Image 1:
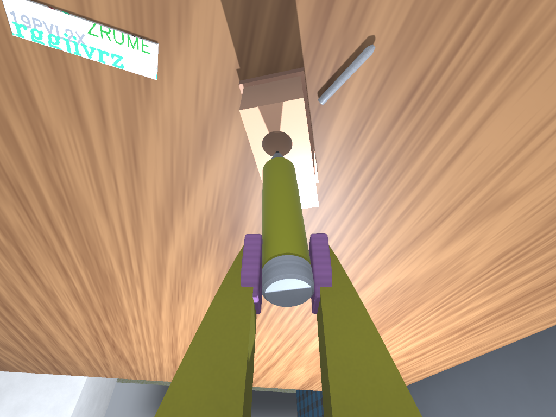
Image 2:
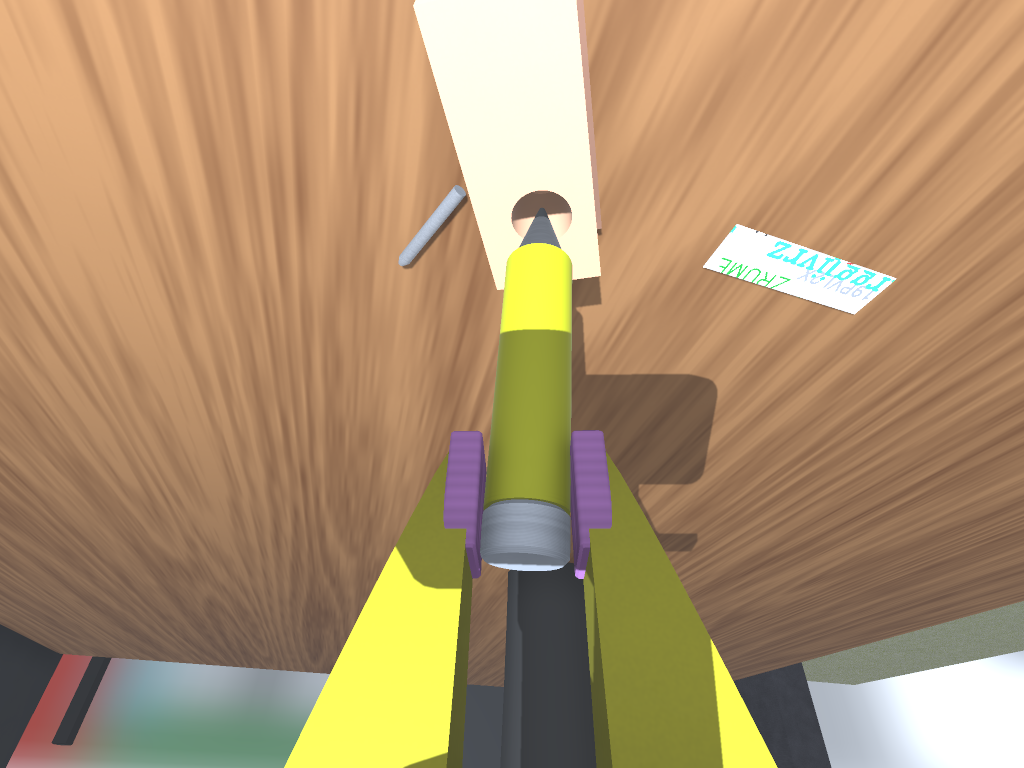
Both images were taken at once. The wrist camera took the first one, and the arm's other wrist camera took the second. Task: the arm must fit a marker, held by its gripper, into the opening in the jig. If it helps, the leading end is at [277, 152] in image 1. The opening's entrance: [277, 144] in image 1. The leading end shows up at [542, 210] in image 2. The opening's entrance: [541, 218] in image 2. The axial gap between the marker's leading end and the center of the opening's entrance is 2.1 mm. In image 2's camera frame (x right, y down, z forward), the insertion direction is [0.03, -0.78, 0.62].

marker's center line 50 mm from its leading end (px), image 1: [281, 204]
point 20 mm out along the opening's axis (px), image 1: [277, 165]
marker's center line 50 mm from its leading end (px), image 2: [534, 357]
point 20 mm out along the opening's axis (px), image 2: [542, 262]
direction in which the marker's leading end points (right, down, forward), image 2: [0.06, -0.86, 0.51]
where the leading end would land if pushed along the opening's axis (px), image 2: [542, 205]
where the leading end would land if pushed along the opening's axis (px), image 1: [277, 150]

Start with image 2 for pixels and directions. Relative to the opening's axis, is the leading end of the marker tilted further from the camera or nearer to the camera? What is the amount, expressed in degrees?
nearer, 7.3°

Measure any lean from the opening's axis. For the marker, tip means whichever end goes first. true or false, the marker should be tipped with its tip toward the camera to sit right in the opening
false

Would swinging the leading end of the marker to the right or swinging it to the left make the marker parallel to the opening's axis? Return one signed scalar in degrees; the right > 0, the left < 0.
-2.6

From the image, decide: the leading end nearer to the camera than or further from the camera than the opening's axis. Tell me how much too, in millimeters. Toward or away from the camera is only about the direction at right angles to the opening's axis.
nearer, 4.0 mm

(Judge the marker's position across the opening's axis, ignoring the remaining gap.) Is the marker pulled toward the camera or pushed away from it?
pulled
